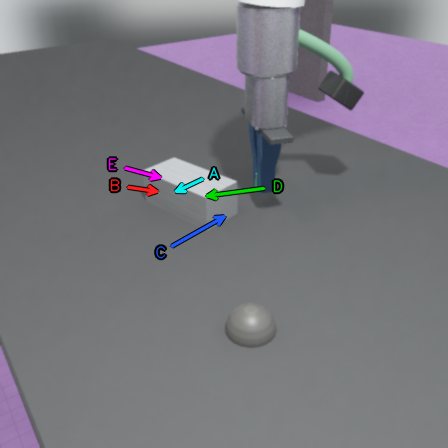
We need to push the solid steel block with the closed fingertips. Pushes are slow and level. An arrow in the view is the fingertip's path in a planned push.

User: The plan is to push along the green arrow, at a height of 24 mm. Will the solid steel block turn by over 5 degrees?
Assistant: Yes.
